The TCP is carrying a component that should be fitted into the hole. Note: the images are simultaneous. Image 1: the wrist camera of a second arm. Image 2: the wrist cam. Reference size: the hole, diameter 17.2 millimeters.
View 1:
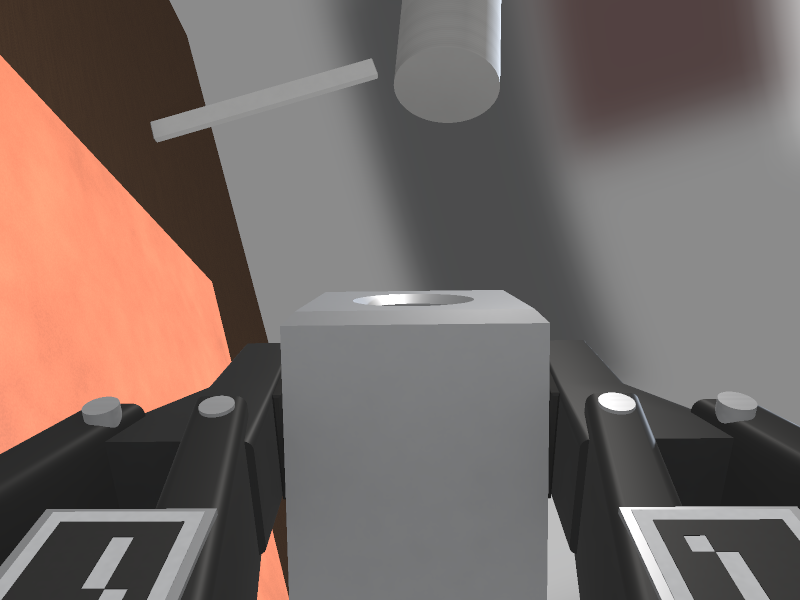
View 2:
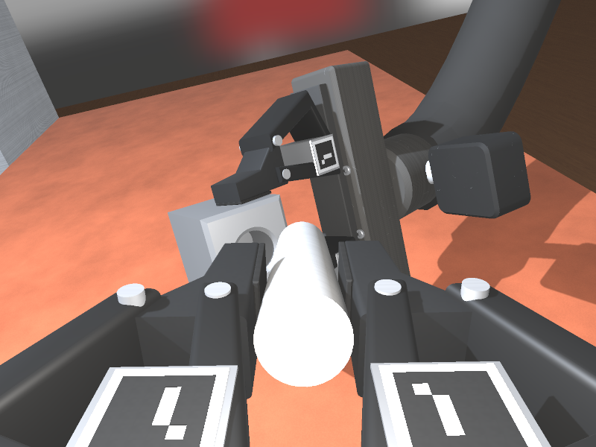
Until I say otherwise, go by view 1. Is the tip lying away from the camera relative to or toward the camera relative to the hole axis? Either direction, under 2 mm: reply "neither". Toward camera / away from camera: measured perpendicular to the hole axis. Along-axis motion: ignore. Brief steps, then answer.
View 1: tip at (446, 88), hole at (413, 299)
View 2: tip at (301, 245), hole at (256, 251)
Let g be the gap along the axis, d the offset away from view 1's camera, and s the offset to the right in view 1
s ≈ 5.7 mm
In view 1 it looks 33.2 mm out along the axis: 0.99 g + 0.1 d = 33.2
In view 2 it looks 14.1 mm out along the axis: 0.42 g - 0.75 d - 0.51 s = 14.1
Solving: g = 33.9 mm, d = -3.7 mm
Answer: toward
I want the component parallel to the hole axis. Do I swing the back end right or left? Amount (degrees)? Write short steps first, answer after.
Tip at (446, 88)
10 mm back along its center line: (449, 40)
If it were straight, that would be at (446, 21)
The difference has a component of 4.0 px right
At about 6.28 px/mm, that's 4.0 / 6.28 = 0.6 mm
Its back end leans asin(0.6 / 10) = 3° that way, so its tip points left
Answer: left, 3°
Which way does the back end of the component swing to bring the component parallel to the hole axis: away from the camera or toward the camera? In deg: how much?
toward, 29°
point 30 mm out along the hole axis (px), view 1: (411, 117)
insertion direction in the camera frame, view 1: [0.01, 0.99, 0.10]
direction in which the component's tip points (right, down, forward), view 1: [-0.07, 0.92, -0.39]
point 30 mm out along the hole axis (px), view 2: (291, 262)
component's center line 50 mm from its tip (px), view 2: (302, 285)
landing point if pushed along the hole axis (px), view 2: (261, 235)
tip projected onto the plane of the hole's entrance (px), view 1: (447, 301)
